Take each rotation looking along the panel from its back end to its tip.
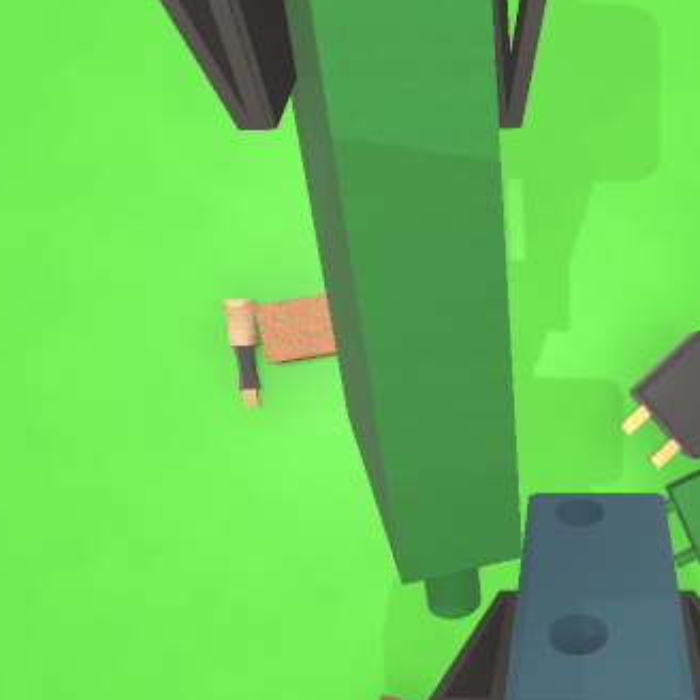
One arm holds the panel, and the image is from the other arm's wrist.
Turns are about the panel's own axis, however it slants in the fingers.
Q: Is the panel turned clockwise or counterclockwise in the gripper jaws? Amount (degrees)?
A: counterclockwise, 20°

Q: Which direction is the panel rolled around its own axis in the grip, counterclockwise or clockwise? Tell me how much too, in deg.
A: counterclockwise, 20°
